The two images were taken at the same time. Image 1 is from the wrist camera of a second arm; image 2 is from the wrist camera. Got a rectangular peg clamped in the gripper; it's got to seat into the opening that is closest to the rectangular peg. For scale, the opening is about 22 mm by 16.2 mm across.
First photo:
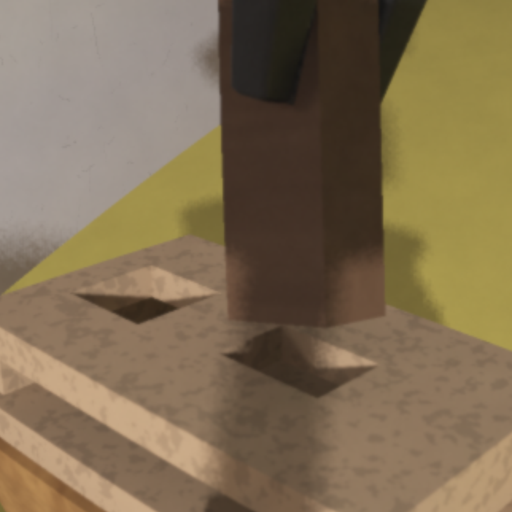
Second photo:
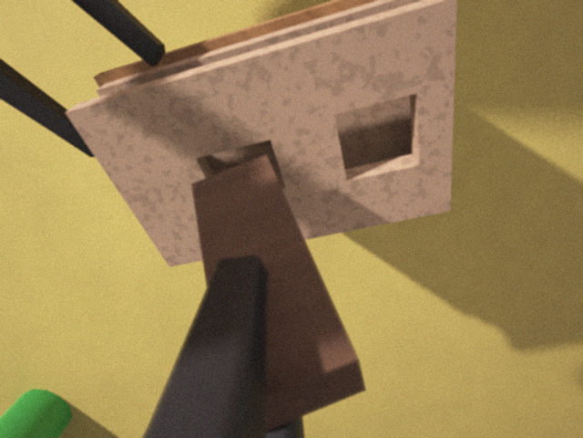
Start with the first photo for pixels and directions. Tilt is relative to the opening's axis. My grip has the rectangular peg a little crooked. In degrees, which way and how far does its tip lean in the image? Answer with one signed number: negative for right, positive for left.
-5°
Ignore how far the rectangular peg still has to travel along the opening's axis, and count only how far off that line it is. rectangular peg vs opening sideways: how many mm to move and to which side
0.9 mm, left
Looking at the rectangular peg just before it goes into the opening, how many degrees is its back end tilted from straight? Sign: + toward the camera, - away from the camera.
-17°
